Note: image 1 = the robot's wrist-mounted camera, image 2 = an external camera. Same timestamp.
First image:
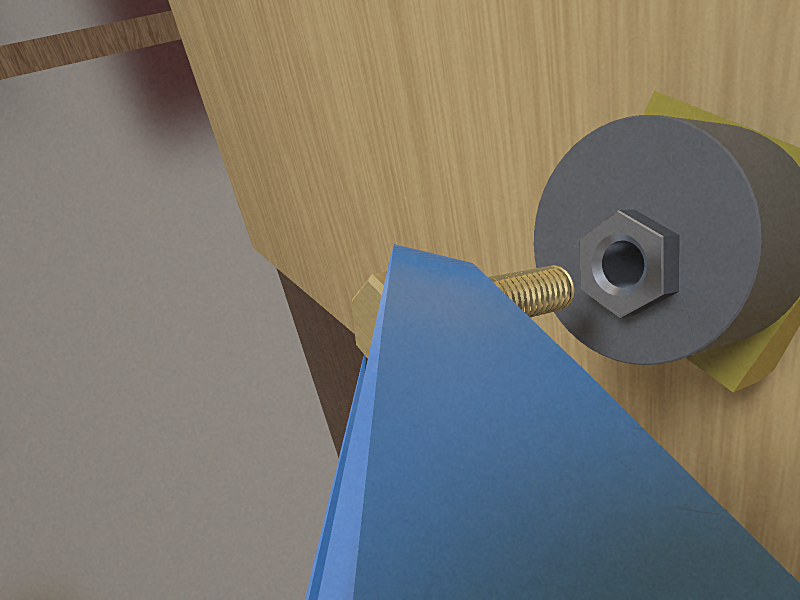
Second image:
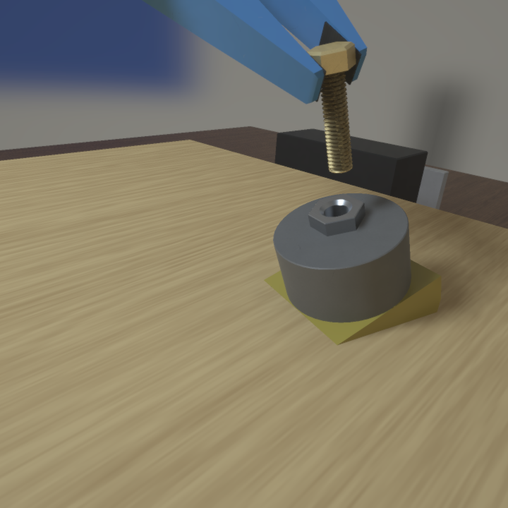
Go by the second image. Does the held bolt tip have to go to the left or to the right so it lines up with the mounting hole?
left

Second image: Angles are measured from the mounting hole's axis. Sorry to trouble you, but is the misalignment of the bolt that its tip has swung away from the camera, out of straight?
No

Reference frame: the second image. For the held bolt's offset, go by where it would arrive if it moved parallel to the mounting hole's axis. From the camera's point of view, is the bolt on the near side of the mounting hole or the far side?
The far side.
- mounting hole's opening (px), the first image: (618,264)
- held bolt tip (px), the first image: (557,287)
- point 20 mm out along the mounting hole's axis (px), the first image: (571,270)
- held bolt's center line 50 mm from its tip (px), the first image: (398,321)
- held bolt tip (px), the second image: (340,168)
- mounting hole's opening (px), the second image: (335,208)
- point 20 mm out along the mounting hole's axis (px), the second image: (330,173)
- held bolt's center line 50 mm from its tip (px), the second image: (330,62)
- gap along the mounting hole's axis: 21 mm
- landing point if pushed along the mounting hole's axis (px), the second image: (345,204)
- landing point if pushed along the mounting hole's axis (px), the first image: (605,280)

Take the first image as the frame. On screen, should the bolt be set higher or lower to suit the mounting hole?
higher

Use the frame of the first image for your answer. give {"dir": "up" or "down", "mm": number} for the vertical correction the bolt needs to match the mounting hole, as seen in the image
{"dir": "up", "mm": 4}
